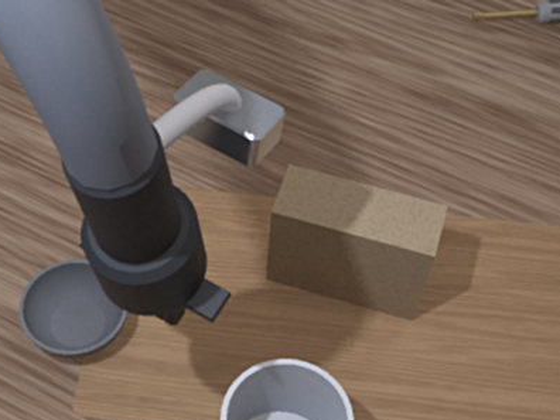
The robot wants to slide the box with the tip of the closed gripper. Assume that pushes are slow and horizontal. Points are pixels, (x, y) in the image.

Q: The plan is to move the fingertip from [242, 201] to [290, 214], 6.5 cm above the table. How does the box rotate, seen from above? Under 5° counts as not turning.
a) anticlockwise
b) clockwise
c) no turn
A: c
